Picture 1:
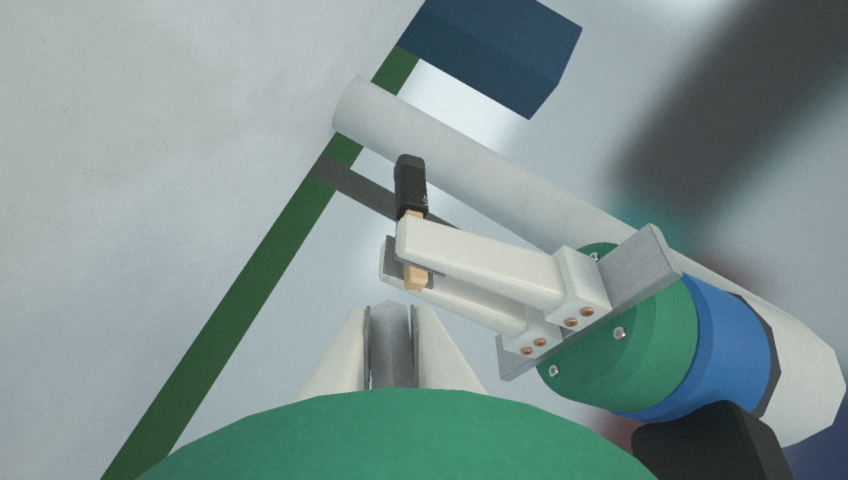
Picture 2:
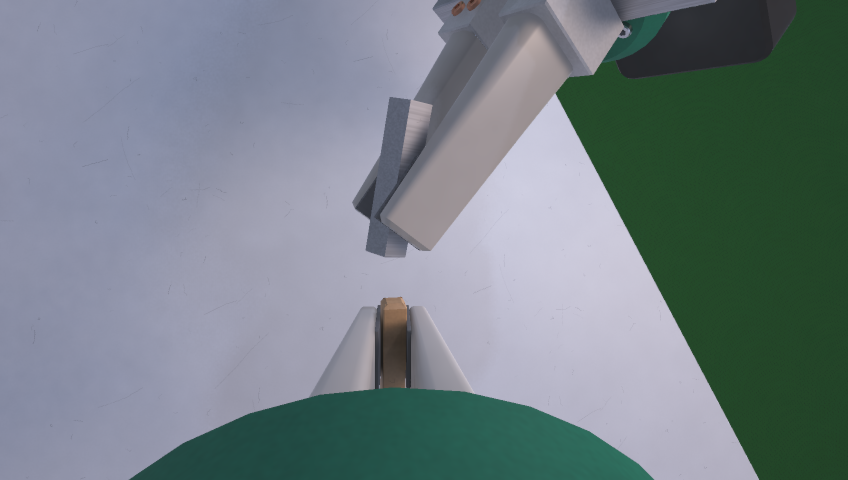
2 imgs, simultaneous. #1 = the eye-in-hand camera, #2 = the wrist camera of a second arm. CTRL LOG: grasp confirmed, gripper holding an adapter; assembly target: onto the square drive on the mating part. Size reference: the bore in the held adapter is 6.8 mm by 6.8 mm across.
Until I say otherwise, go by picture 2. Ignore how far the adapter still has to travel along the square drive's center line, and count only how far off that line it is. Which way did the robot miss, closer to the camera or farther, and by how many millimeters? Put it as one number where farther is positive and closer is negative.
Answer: +9.0 mm

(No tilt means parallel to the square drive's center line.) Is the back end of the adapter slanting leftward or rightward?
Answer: It slants rightward.

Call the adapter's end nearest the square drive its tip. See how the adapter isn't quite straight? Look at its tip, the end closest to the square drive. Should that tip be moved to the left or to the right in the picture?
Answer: Right

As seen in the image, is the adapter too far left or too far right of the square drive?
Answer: Too far left

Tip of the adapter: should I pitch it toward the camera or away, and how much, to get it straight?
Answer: Away, 1.8°

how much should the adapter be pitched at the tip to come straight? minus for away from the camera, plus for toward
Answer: -1.8°

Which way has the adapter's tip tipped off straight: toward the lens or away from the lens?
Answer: Toward the lens, by 1.8°.
